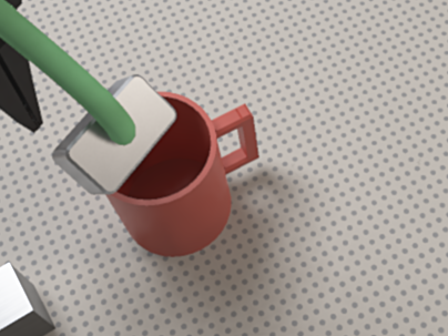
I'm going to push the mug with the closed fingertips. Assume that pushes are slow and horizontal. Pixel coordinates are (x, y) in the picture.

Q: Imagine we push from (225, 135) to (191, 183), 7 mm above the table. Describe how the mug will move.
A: It slides along with almost no turn.
